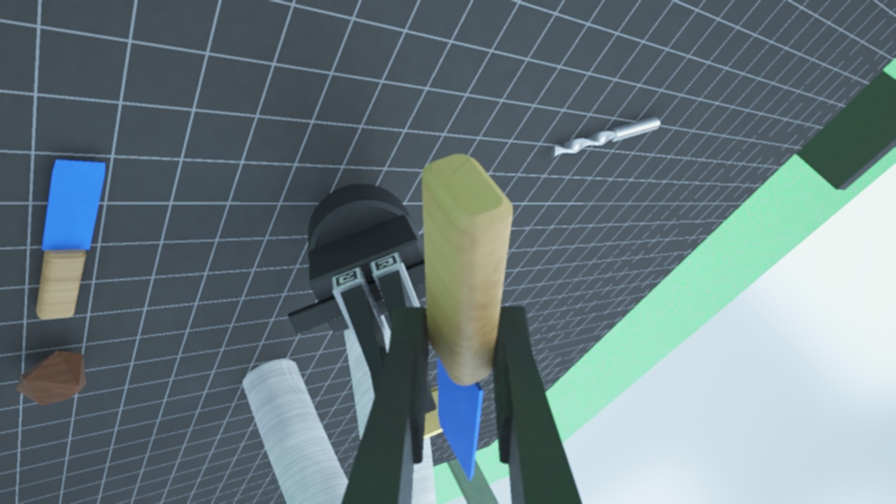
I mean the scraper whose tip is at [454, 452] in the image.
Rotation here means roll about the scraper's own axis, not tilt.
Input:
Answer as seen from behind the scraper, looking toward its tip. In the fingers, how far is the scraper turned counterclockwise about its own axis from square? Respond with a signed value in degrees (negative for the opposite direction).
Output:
28
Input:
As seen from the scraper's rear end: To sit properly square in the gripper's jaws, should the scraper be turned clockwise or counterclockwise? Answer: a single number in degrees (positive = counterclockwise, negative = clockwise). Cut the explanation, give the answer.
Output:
-28
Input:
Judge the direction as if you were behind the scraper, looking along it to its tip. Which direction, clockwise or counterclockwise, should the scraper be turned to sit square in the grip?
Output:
Clockwise
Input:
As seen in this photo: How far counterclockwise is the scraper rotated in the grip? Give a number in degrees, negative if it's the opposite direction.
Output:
28
